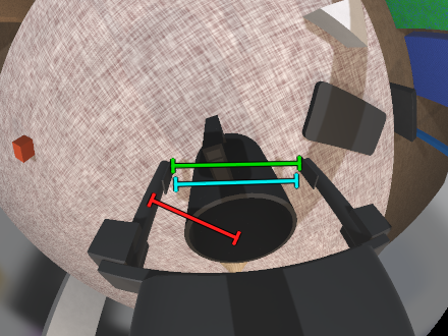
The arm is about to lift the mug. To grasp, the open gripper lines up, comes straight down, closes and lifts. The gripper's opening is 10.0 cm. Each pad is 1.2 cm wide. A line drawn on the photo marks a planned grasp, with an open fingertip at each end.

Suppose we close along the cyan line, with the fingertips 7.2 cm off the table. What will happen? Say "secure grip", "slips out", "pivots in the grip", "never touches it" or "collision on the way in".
secure grip
